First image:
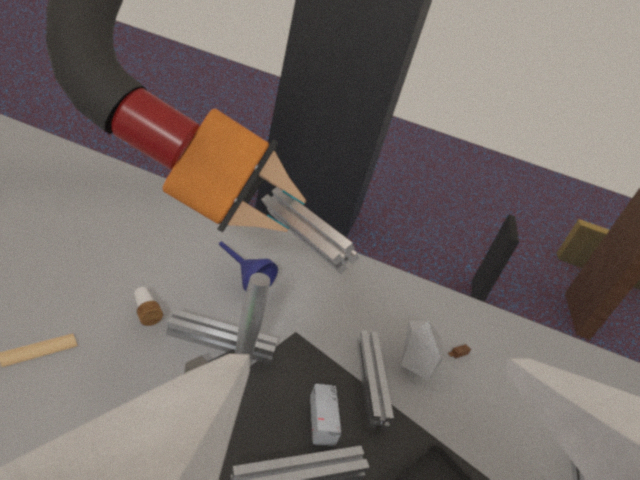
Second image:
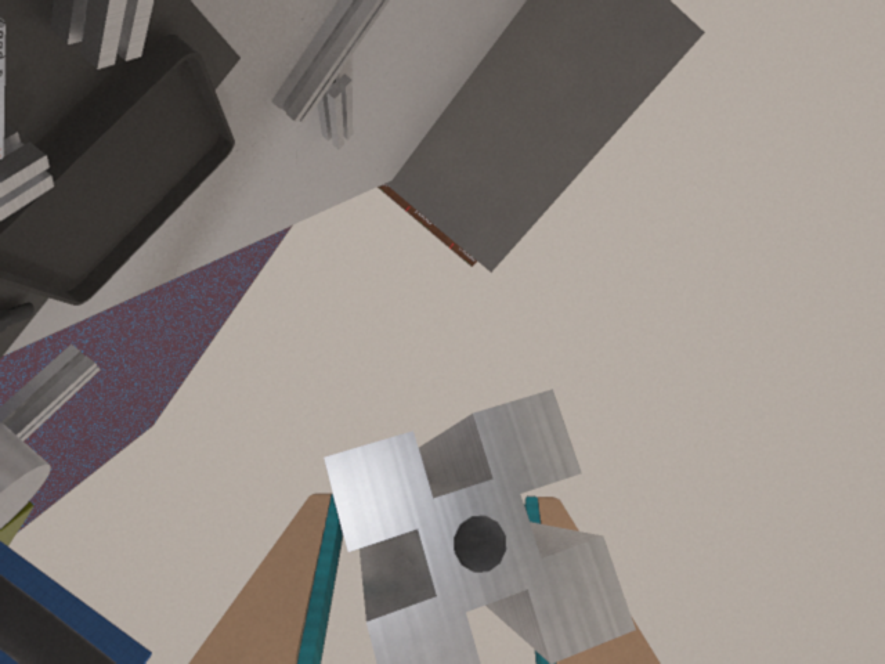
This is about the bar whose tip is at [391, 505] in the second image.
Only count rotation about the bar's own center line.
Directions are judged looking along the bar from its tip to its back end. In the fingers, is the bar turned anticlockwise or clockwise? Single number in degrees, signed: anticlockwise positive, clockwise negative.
-18

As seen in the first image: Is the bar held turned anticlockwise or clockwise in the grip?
Clockwise

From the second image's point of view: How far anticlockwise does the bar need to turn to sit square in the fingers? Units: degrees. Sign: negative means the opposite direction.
-18
